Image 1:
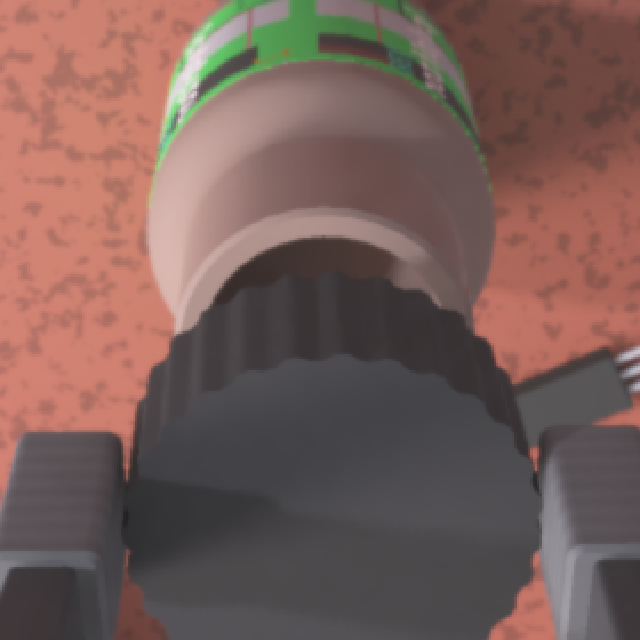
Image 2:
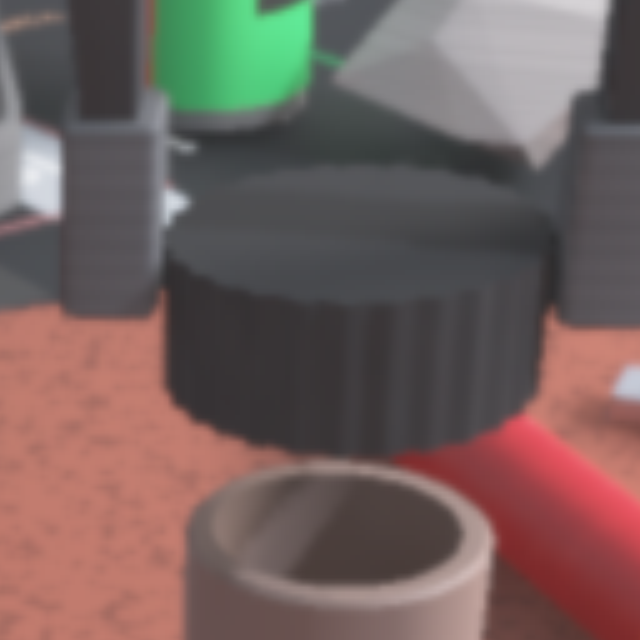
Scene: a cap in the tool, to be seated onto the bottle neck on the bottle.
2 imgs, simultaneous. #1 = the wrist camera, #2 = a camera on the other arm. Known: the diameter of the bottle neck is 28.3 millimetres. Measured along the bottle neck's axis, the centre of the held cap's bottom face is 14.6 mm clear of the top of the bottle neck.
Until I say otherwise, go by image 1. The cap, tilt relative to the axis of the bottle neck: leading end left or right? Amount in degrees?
left, 1 deg
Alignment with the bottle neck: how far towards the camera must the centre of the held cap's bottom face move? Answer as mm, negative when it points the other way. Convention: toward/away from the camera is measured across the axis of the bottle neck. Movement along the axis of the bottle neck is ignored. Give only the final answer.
1.4
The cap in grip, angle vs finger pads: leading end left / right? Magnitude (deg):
left, 1 deg
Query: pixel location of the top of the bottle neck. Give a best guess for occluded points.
(325, 349)
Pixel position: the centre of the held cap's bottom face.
(327, 446)
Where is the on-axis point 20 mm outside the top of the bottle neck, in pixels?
(328, 466)
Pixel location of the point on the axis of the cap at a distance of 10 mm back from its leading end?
(331, 512)
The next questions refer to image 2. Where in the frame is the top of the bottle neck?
(337, 527)
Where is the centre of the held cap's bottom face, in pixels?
(348, 376)
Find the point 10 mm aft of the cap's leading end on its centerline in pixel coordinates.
(354, 270)
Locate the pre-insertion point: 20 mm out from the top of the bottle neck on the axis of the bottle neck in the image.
(352, 326)
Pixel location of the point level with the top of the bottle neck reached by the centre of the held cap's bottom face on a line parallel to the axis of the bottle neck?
(337, 520)
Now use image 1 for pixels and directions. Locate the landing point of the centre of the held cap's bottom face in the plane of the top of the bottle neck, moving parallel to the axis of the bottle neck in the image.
(325, 362)
